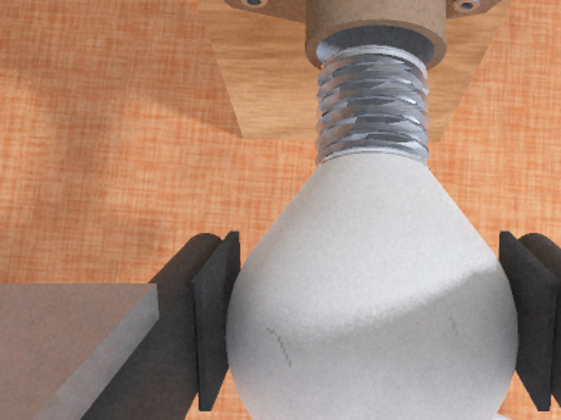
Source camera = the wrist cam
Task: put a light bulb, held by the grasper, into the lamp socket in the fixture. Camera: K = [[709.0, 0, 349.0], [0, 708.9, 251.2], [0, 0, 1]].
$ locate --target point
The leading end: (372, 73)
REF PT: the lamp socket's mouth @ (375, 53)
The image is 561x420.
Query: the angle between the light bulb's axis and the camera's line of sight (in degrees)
59
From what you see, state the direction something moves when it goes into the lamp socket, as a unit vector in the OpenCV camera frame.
[0.00, -0.99, 0.16]
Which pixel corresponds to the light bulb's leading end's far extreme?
(373, 99)
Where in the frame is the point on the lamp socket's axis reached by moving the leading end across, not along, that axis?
(375, 71)
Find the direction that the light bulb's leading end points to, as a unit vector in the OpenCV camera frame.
[0.02, -0.96, 0.29]
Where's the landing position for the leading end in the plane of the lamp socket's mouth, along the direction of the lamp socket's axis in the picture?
(372, 56)
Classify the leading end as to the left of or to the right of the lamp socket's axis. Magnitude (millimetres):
0.4 mm left
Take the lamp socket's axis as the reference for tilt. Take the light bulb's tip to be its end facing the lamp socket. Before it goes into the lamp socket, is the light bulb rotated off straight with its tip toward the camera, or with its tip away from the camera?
It's rotated with its tip away from the camera.
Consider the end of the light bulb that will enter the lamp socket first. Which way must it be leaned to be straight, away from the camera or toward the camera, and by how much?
Toward the camera, 8°
